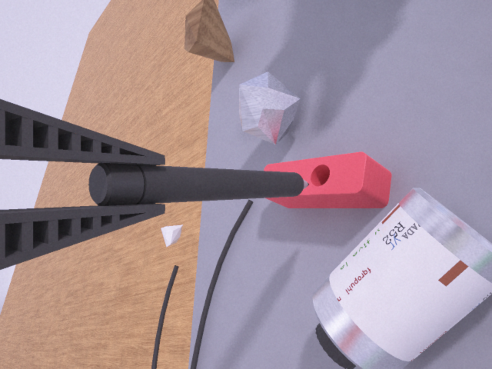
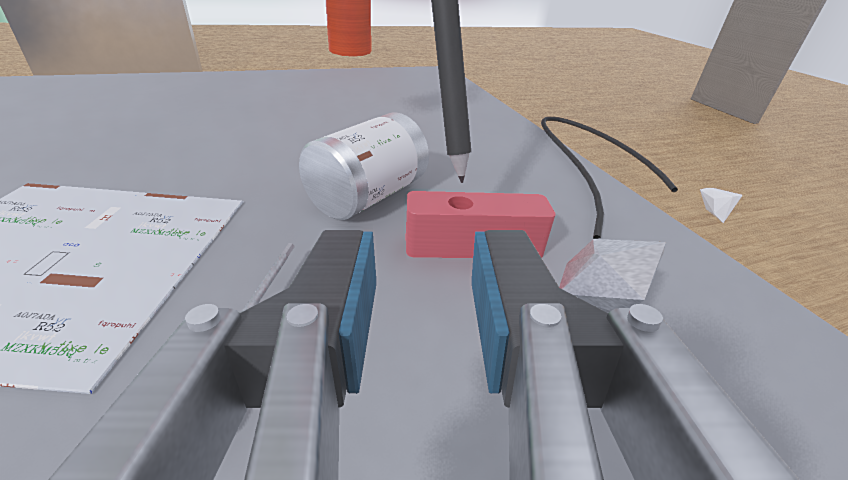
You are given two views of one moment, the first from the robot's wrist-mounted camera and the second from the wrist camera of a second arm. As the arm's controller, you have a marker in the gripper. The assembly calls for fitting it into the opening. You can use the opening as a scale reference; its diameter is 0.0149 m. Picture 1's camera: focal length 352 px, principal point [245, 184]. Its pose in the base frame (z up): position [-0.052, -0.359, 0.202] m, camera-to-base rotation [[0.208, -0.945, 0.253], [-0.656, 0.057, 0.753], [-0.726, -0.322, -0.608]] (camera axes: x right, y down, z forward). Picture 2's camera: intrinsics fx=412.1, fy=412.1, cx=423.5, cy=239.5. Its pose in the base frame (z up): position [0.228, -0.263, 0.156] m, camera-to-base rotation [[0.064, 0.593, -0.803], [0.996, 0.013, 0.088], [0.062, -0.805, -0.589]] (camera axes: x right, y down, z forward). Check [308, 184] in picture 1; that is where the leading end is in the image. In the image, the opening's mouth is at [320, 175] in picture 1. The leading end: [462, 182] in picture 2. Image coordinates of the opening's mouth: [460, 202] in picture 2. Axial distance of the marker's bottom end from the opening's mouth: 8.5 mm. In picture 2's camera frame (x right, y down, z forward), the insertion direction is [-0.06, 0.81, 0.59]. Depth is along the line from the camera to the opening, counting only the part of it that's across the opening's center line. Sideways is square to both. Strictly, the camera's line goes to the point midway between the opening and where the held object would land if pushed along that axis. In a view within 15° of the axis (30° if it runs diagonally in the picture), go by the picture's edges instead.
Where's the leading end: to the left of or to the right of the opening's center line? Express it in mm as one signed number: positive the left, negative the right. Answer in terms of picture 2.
0.8
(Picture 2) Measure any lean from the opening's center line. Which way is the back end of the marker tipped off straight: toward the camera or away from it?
The back end is tipped away from the camera.
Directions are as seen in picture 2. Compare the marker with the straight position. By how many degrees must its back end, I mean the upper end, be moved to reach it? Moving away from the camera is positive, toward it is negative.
-17°
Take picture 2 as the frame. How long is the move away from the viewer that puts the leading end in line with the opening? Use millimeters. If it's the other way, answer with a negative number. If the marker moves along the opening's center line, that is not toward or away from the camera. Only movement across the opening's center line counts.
-9.0
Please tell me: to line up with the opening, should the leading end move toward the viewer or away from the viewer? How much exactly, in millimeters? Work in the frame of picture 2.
Toward, 9.0 mm
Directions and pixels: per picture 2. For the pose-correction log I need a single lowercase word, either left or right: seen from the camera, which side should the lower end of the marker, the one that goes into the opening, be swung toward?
left
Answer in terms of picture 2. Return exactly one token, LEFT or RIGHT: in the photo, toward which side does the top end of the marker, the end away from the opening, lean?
LEFT
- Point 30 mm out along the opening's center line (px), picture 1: [289, 158]
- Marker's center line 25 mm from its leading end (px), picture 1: [286, 184]
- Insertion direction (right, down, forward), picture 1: [0.73, 0.32, 0.61]
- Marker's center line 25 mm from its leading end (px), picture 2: [458, 139]
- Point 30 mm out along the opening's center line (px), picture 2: [467, 155]
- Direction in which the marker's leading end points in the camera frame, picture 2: [0.12, 0.95, 0.30]
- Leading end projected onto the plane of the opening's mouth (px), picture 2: [460, 195]
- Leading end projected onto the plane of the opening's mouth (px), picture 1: [316, 188]
